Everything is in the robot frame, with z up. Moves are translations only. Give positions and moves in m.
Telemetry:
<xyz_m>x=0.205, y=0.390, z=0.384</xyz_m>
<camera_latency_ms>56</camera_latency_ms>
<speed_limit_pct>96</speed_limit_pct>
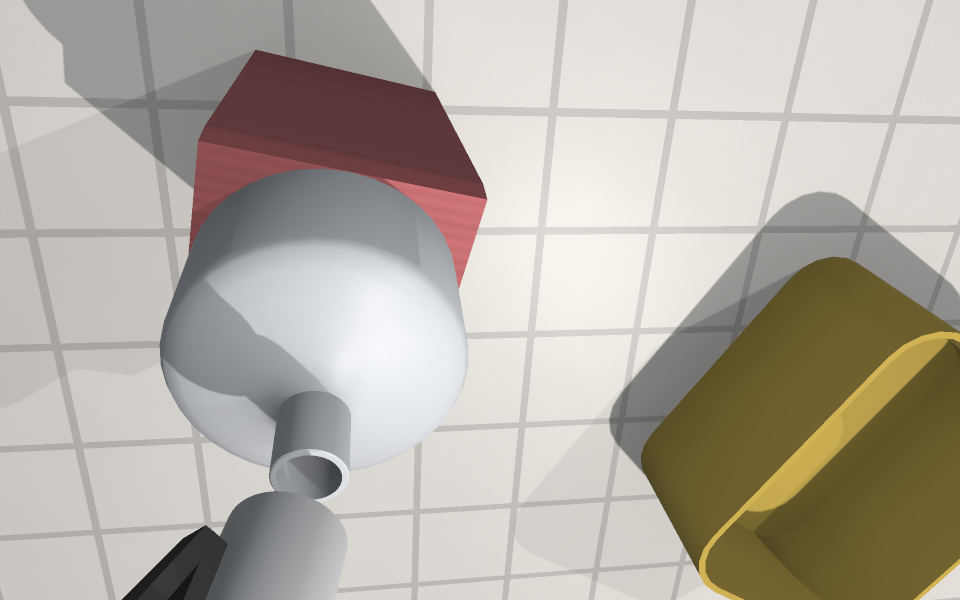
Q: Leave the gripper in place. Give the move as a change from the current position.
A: x=0.000, y=0.000, z=0.000
